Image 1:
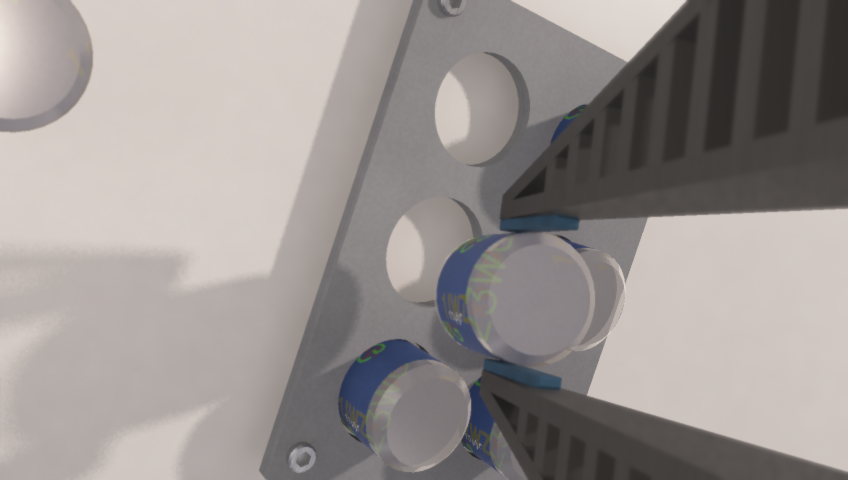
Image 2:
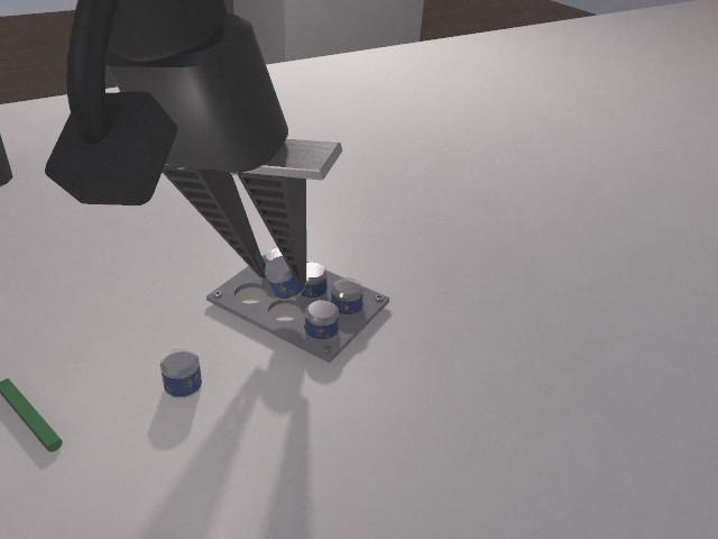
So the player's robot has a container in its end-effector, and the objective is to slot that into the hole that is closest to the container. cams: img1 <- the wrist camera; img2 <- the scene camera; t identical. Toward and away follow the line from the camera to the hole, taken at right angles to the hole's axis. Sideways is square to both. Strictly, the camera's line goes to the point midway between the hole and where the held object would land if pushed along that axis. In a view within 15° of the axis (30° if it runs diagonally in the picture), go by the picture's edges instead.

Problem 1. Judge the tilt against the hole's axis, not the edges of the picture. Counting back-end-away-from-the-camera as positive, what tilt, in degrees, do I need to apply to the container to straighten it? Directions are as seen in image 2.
8 degrees

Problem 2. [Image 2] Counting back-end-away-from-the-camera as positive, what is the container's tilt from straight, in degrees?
-8 degrees

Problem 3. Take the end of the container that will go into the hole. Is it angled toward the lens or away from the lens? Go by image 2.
Away from the lens

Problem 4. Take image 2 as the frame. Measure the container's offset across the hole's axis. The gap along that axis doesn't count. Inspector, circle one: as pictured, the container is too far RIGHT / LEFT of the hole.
Right

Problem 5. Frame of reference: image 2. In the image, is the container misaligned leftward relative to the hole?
No

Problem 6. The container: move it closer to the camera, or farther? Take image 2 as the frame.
Farther

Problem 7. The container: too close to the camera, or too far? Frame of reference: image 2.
Too close

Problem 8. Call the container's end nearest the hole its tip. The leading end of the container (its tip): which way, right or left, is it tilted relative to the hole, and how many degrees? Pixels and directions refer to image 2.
Right, 17°
